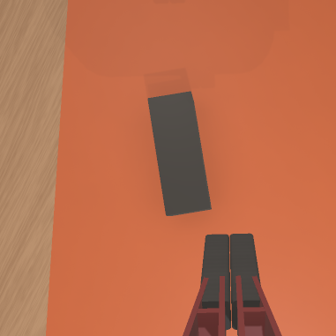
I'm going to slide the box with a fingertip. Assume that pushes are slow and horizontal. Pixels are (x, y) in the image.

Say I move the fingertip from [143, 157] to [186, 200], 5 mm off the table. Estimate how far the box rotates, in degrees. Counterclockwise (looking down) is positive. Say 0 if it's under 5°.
22
